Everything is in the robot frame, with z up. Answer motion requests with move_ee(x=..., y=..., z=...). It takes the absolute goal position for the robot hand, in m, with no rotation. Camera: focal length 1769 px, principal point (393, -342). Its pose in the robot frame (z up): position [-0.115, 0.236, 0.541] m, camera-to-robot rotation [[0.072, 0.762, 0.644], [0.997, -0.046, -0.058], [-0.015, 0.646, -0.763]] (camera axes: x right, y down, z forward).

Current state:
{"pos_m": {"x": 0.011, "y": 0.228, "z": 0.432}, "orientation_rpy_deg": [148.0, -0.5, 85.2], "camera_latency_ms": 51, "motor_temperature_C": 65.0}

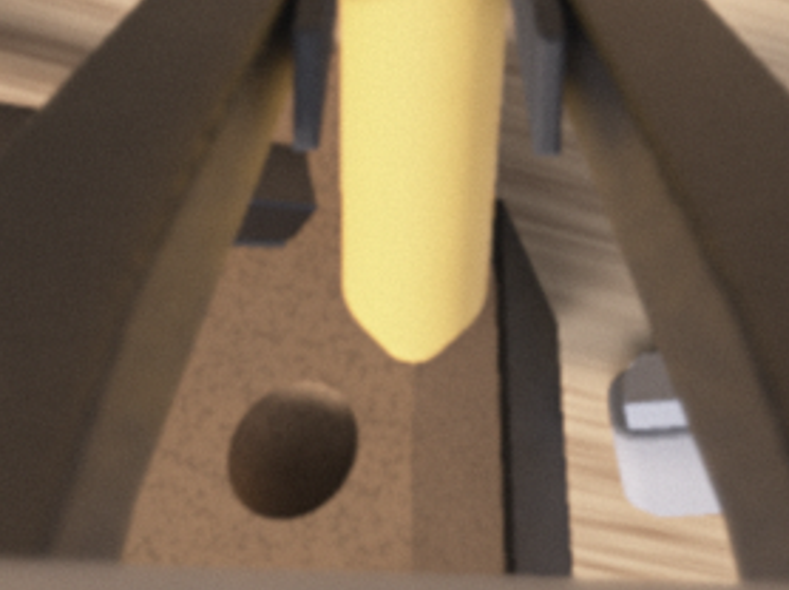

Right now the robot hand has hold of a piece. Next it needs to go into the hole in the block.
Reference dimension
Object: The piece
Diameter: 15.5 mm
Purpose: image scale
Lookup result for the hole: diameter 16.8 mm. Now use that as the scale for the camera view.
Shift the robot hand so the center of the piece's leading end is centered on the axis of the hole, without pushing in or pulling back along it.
move_ee(x=0.015, y=0.207, z=0.433)
